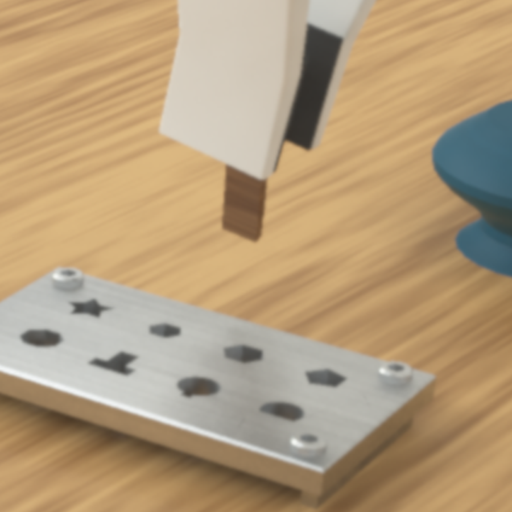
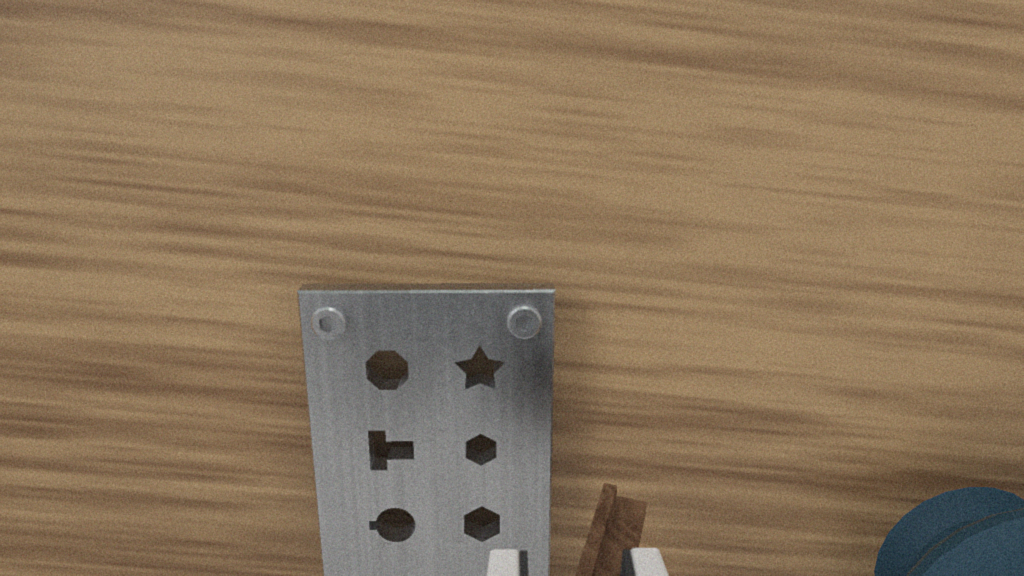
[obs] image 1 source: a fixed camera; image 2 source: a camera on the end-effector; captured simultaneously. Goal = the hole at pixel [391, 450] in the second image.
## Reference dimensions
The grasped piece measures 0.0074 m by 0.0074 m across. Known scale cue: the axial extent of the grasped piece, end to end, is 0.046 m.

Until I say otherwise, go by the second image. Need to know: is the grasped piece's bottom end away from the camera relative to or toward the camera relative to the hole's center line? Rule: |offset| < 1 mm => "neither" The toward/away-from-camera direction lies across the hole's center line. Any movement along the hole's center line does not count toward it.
Away
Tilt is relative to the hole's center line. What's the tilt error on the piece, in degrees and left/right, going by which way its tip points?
19° right
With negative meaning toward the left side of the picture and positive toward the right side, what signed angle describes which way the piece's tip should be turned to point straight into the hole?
-19°
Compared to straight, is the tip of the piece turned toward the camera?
Yes
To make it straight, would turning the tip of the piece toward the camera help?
No
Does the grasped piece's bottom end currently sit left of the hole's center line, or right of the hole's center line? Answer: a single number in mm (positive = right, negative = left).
42
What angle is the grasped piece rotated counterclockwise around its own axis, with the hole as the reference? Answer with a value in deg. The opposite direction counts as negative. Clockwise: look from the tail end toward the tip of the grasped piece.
0
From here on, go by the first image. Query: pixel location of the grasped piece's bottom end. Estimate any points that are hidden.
(248, 226)
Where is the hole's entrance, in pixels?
(118, 361)
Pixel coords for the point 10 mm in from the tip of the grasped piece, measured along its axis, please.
(251, 187)
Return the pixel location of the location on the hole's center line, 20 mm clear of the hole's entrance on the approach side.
(125, 259)
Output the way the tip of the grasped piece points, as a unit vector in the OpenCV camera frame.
[0.04, 0.71, 0.71]
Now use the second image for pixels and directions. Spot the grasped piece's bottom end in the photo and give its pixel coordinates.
(625, 502)
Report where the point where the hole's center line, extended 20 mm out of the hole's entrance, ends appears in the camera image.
(372, 513)
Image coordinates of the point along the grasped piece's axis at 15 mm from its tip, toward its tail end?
(608, 567)
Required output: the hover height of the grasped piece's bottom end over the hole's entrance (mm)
13 mm
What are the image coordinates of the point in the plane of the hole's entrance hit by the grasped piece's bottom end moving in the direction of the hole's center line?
(613, 461)
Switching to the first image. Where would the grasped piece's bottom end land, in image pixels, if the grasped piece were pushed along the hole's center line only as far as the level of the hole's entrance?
(242, 290)
